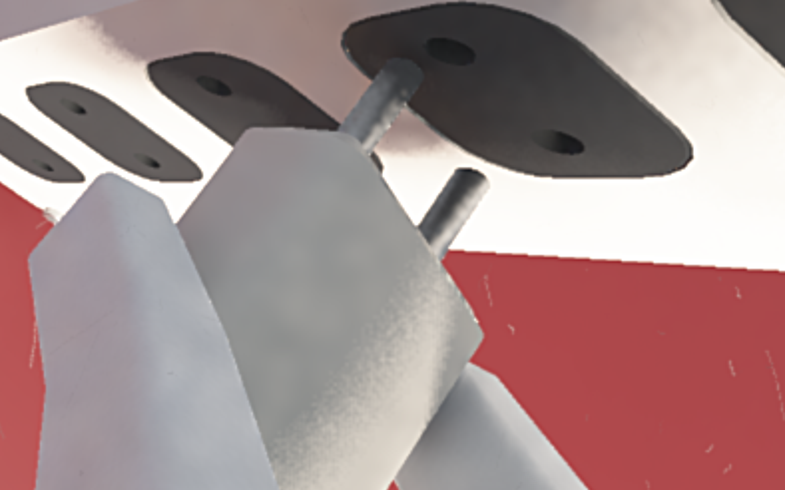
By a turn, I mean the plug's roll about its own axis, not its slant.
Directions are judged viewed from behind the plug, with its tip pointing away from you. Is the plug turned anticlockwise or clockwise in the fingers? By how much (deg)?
10.1 degrees clockwise
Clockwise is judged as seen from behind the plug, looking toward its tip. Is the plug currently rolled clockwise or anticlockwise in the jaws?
Clockwise
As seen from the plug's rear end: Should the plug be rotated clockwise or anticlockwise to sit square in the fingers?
Anticlockwise
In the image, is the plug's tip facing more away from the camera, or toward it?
Away
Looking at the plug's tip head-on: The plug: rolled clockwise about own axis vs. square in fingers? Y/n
No
